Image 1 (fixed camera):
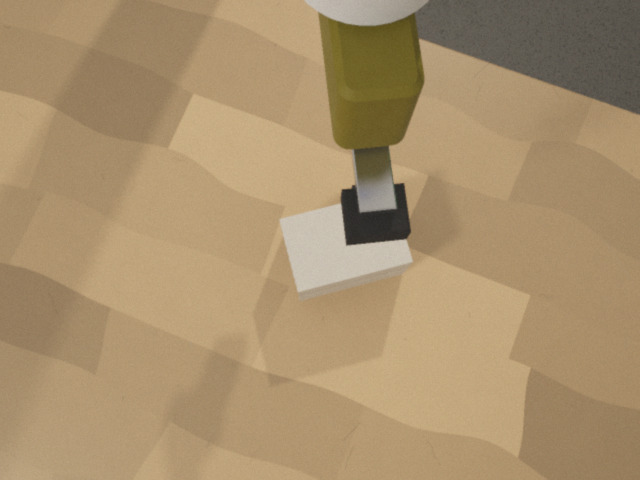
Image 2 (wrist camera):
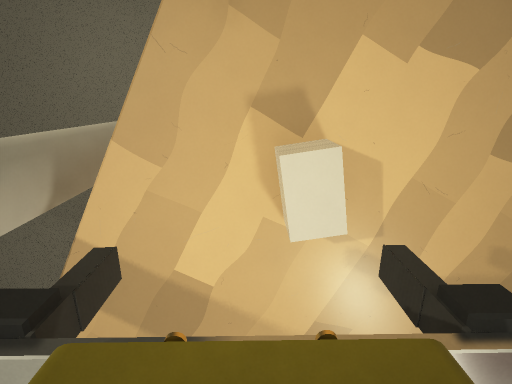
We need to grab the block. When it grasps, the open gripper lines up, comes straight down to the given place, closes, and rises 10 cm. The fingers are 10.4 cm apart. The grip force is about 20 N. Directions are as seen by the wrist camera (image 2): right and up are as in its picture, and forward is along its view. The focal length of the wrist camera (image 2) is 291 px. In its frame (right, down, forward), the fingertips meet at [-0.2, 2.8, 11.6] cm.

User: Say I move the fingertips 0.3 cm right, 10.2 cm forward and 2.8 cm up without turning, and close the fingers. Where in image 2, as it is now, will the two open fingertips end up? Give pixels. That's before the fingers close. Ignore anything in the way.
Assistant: [187, 192] and [326, 191]

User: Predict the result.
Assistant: A finger hits the block on the way in.

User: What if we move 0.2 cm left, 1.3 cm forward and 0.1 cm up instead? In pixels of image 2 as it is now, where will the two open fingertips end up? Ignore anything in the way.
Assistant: [128, 253] and [363, 251]

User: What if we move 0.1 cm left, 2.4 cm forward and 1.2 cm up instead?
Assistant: [140, 225] and [356, 224]
